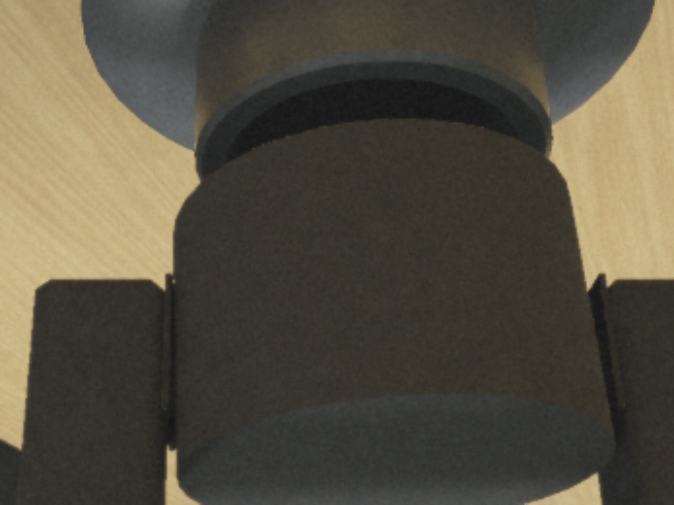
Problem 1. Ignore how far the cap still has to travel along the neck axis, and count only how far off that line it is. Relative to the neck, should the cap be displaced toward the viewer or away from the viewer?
Toward the viewer
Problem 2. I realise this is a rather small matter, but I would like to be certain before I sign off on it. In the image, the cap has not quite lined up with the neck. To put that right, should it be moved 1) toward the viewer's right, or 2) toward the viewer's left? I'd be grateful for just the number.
1
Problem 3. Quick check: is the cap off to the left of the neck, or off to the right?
It's off to the left.
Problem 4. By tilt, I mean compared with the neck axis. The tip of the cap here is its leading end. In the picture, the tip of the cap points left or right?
left
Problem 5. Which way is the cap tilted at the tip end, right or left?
Left
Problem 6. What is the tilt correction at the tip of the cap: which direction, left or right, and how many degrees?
Right, 2°
